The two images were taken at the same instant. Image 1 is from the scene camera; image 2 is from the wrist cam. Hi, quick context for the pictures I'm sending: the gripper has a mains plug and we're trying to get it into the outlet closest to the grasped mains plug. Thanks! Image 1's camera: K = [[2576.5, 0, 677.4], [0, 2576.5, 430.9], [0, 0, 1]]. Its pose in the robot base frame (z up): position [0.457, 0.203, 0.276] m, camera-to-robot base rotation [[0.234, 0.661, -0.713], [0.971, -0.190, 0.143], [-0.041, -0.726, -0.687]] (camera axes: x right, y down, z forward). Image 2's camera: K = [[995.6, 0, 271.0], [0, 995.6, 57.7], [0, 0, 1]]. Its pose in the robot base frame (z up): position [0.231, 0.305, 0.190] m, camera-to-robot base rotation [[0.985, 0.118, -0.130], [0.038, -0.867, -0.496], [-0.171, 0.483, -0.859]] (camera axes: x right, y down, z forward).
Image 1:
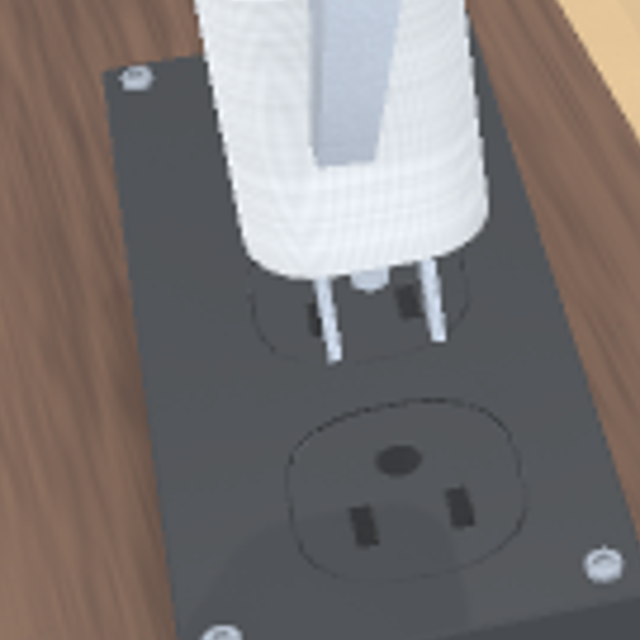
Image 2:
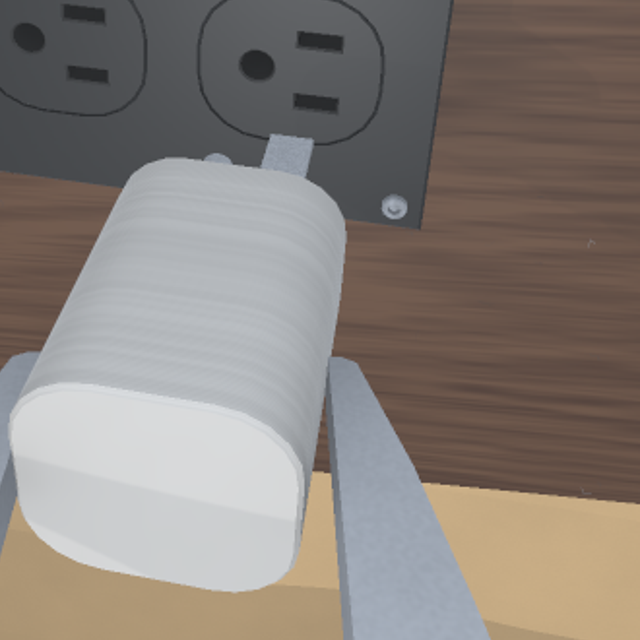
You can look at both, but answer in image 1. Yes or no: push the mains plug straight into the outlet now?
Yes. It's lined up and straight, so slide it straight in.
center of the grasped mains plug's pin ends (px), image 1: [378, 310]
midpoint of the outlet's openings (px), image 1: [405, 488]
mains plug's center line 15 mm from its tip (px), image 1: [363, 215]
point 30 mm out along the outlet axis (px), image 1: [378, 315]
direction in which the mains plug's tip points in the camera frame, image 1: [0.04, 0.73, 0.69]
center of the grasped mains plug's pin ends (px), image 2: [256, 169]
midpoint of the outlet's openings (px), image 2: [289, 70]
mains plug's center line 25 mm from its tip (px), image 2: [221, 281]
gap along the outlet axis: 30.8 mm
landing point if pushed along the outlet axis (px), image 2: [288, 69]
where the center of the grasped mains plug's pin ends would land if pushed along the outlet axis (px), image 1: [406, 487]
